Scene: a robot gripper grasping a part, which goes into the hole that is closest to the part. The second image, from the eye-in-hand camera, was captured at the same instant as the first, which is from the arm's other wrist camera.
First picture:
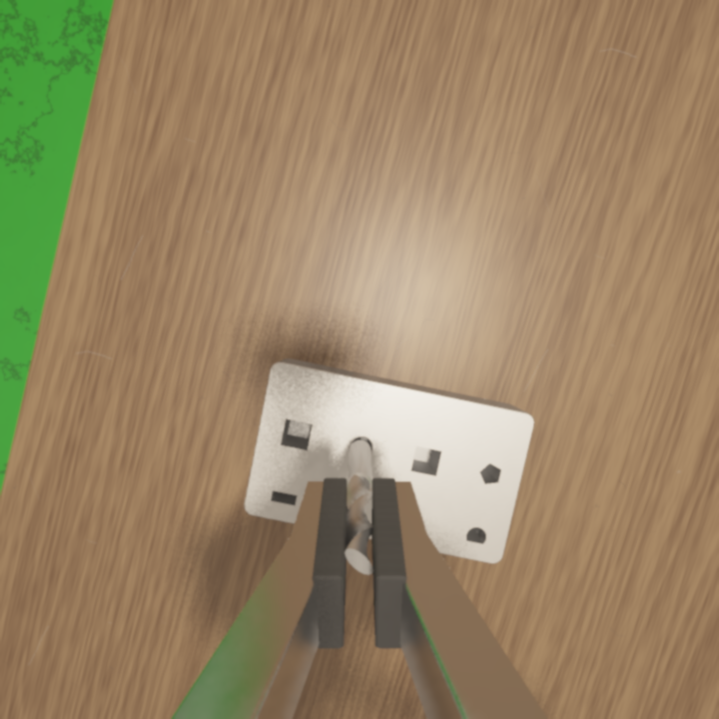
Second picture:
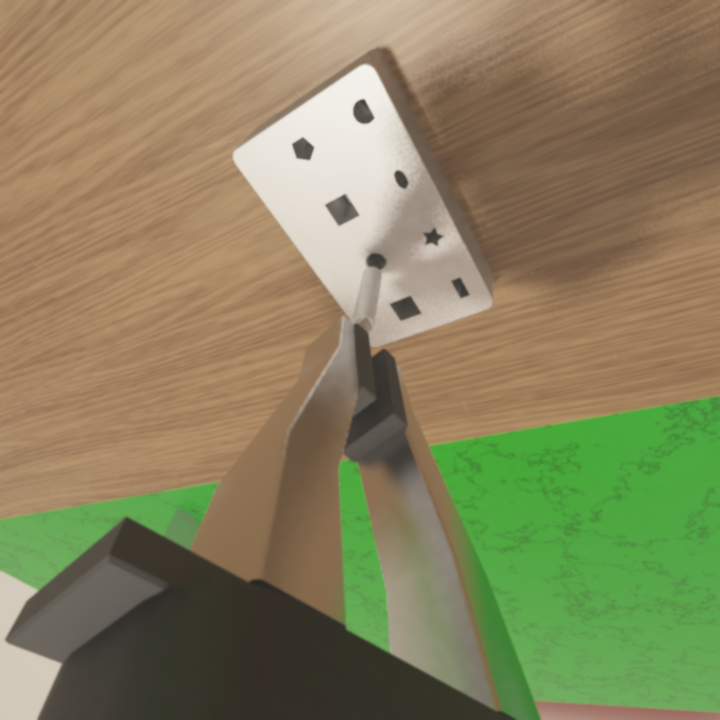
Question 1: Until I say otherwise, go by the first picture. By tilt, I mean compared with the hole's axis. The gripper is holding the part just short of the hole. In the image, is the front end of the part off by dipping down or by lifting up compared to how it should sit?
up
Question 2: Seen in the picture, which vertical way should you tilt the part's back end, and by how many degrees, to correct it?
Up, 4°
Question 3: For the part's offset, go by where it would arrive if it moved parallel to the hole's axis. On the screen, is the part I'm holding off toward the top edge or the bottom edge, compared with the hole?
top
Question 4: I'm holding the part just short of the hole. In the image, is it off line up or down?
up
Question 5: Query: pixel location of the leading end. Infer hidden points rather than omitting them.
(360, 449)
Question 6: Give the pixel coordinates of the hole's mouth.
(361, 448)
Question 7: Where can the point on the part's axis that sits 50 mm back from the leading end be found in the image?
(359, 501)
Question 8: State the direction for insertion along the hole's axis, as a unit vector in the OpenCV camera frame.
[0.00, -0.07, 1.00]
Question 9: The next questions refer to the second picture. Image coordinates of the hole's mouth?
(376, 262)
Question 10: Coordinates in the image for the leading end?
(372, 274)
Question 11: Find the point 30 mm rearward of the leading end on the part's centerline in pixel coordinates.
(364, 313)
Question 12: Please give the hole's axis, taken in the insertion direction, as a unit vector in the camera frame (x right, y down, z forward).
[0.17, -0.68, 0.71]
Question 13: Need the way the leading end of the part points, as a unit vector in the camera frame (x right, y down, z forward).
[0.12, -0.65, 0.75]
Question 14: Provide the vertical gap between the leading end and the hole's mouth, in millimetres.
7.7 mm
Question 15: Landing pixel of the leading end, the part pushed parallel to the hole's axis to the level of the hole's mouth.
(375, 265)
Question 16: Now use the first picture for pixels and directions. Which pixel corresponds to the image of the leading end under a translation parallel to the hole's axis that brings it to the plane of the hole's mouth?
(360, 445)
